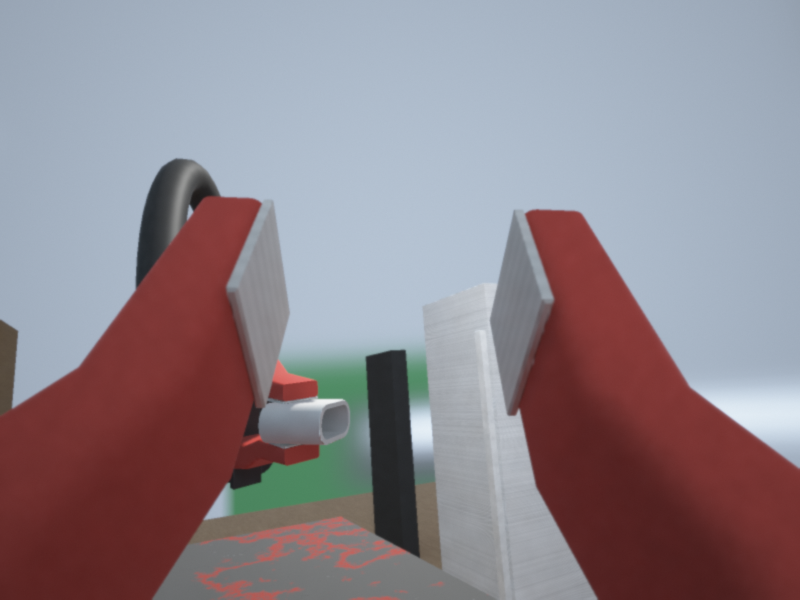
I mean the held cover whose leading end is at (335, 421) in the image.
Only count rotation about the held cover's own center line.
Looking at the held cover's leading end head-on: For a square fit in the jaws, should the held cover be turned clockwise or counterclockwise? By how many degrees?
Counterclockwise, 4 degrees
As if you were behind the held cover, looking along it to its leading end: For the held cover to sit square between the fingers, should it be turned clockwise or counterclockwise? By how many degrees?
Clockwise, 4 degrees
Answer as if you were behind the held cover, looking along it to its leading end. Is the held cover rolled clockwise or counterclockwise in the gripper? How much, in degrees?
Counterclockwise, 4 degrees
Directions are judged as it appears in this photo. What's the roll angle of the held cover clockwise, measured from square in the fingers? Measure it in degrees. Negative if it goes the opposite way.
4
